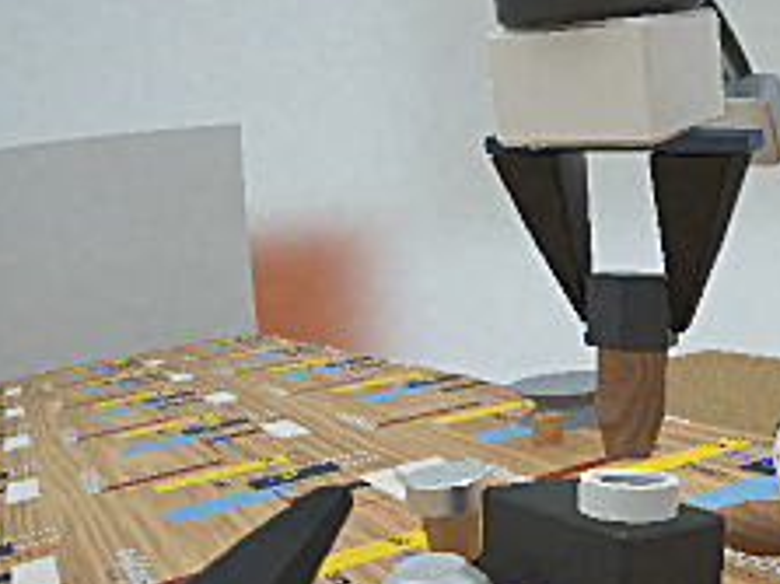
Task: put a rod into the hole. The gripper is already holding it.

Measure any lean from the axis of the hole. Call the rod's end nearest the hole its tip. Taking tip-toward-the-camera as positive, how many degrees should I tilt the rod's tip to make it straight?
5 degrees
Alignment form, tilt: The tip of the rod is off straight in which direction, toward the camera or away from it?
The tip is off straight by 5° away from the camera.
